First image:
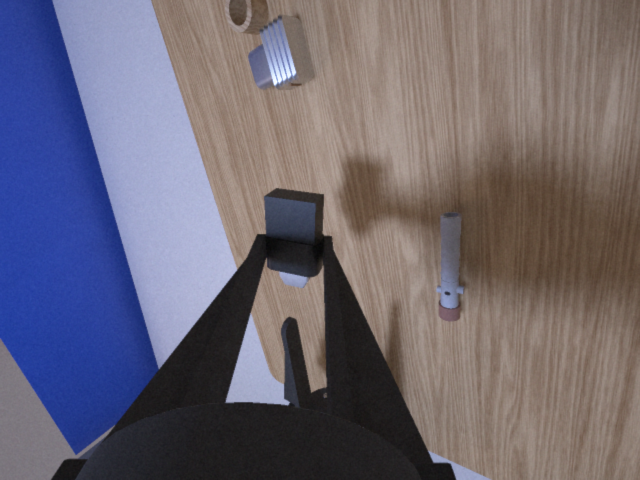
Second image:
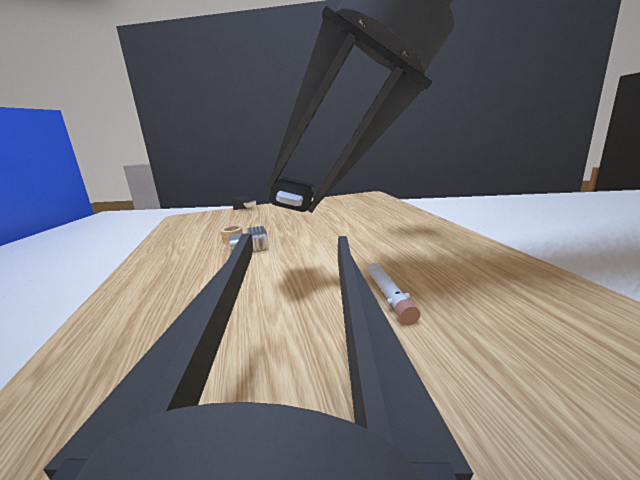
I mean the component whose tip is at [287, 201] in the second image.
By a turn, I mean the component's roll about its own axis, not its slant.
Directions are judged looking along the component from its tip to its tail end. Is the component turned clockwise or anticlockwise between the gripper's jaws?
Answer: anticlockwise
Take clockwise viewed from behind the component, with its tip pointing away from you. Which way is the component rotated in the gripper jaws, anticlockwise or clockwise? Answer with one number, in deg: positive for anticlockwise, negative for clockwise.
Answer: -18
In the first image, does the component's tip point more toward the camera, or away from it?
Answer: away
